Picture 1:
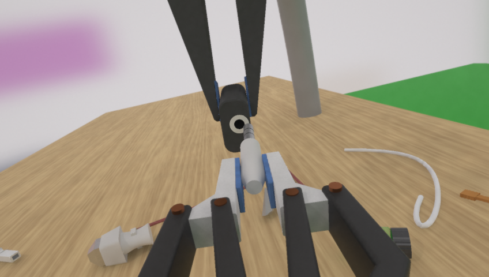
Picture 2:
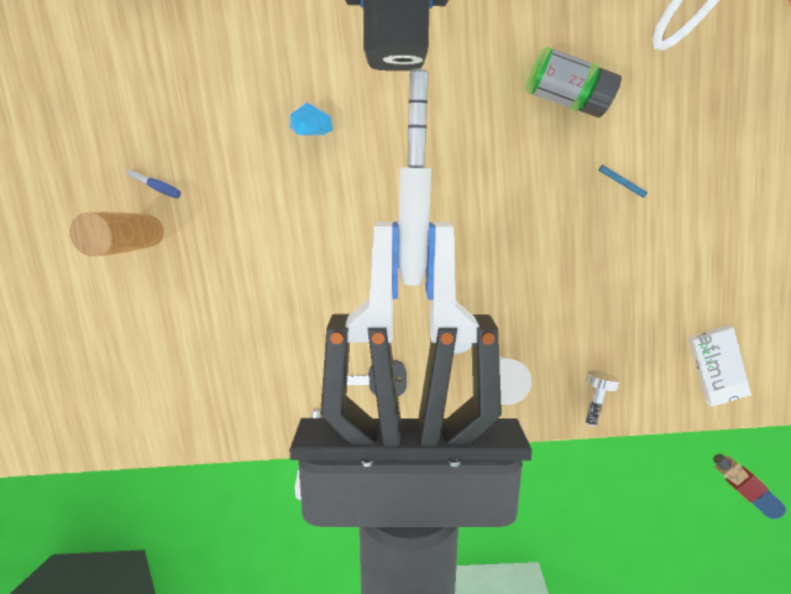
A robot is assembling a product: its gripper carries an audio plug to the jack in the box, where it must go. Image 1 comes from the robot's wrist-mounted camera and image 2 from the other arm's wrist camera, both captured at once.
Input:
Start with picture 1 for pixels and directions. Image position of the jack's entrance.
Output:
(239, 124)

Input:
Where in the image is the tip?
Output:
(248, 127)

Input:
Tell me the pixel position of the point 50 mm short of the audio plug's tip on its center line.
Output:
(251, 164)

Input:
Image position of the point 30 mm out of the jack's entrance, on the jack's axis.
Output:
(240, 143)

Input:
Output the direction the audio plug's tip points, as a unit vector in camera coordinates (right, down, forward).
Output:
[-0.02, -0.38, 0.92]

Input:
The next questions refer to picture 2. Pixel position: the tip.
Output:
(419, 70)

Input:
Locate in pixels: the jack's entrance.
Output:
(403, 59)

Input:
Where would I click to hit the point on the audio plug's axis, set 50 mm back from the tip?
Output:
(413, 227)

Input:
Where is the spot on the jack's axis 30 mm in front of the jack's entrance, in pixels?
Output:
(401, 160)

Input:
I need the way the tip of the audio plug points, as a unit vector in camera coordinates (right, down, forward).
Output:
[0.02, -0.95, -0.30]

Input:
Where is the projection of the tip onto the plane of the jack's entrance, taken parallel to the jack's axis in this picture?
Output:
(419, 61)

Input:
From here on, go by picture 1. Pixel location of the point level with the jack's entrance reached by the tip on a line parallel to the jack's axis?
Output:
(247, 126)

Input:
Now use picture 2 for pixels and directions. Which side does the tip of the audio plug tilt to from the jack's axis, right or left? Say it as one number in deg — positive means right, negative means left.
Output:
0.7

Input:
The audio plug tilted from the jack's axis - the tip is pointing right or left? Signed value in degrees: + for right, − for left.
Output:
0.7

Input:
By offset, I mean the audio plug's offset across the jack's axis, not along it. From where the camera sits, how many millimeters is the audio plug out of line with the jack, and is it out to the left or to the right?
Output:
5.2 mm, to the right

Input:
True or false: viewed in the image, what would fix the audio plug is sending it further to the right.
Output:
False

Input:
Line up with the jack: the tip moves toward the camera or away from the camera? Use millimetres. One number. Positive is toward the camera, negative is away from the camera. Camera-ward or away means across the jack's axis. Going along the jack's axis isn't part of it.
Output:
2.3

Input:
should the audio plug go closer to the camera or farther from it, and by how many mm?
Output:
closer to the camera, 2.3 mm

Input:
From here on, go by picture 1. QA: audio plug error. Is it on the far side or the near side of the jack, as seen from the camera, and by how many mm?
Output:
Far side, 1.9 mm

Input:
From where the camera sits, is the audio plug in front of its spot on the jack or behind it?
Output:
behind
